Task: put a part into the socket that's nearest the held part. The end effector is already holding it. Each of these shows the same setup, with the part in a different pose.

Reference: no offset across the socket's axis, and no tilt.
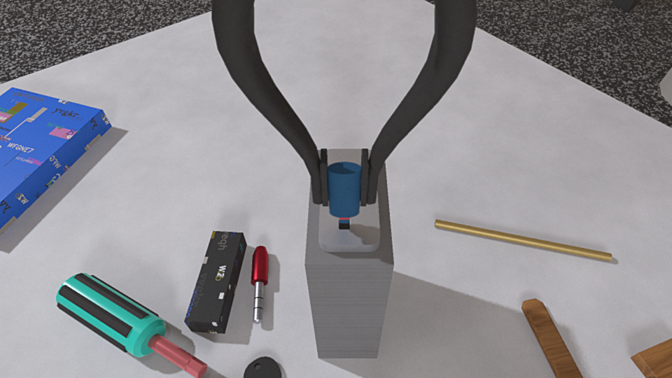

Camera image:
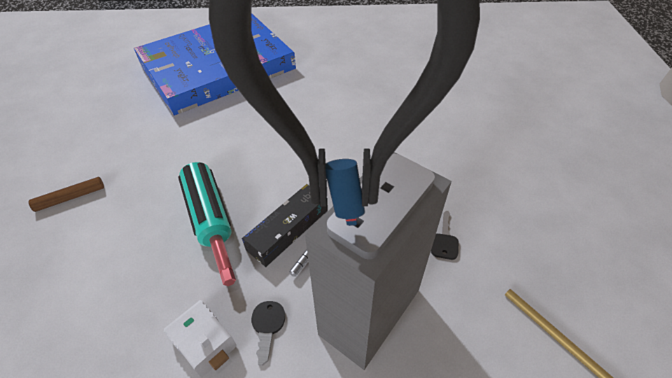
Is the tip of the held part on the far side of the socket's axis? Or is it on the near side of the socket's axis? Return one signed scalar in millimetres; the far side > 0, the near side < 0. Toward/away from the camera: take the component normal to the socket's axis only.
-4.2
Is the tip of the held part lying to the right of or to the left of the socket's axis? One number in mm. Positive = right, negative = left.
-2.0
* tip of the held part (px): [352, 223]
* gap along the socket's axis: 4.6 mm

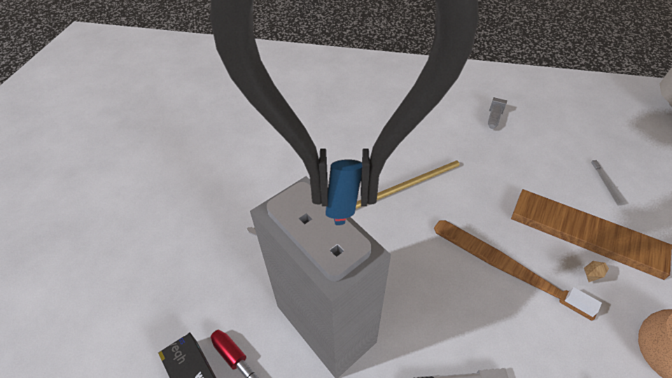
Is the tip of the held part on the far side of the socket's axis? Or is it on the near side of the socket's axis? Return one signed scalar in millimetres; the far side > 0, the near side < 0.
-1.9
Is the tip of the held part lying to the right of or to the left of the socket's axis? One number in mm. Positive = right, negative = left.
1.2
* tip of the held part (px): [338, 222]
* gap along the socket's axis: 26.3 mm

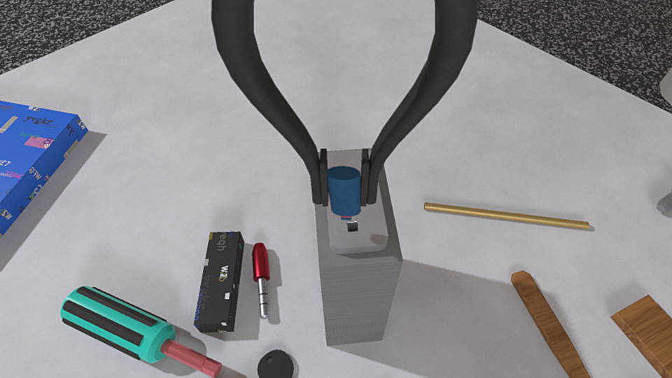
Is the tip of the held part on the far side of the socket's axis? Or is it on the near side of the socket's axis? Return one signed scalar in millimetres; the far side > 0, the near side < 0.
-2.1
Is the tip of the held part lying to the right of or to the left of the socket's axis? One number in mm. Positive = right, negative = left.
-3.1
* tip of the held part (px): [346, 217]
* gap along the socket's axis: 11.4 mm

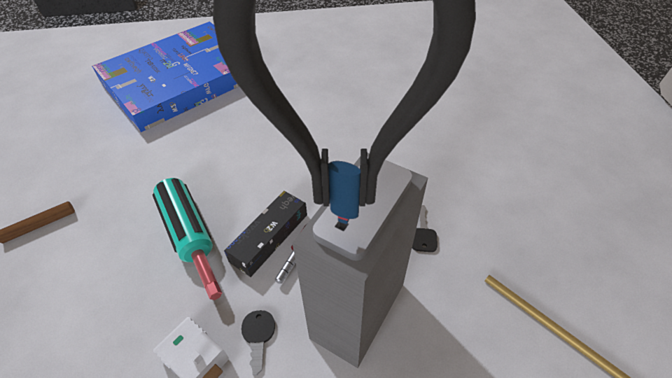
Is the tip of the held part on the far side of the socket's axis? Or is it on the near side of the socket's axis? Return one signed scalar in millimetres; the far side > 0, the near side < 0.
-4.4
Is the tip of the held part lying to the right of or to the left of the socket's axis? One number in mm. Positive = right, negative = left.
1.2
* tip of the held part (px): [344, 220]
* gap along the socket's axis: 9.8 mm

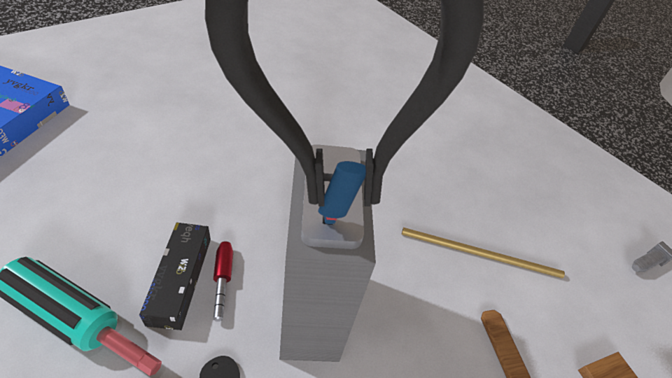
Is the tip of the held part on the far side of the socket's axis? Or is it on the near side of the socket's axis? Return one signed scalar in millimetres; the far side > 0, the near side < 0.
-1.2
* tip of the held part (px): [328, 221]
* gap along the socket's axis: 0.4 mm

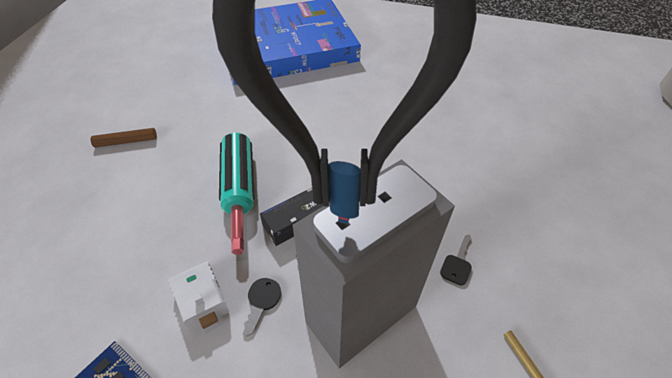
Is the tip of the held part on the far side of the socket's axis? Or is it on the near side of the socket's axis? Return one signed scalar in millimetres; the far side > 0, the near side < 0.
-2.2
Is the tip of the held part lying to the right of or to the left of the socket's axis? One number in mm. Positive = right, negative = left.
0.5
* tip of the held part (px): [344, 220]
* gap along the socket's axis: 5.7 mm

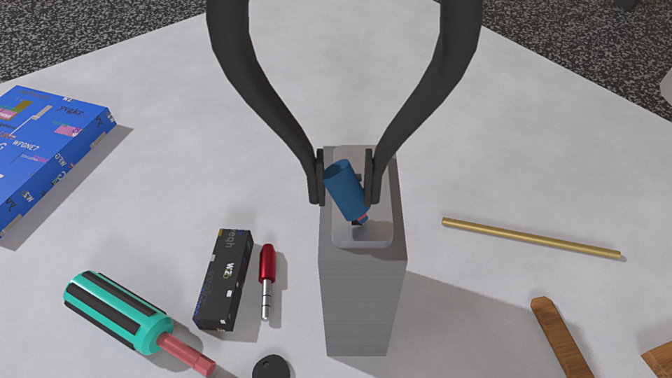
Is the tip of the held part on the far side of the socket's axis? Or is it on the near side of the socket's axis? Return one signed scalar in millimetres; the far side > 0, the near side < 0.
-0.8
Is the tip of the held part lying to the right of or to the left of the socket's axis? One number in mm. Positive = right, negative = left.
2.6
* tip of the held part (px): [363, 220]
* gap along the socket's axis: 1.6 mm
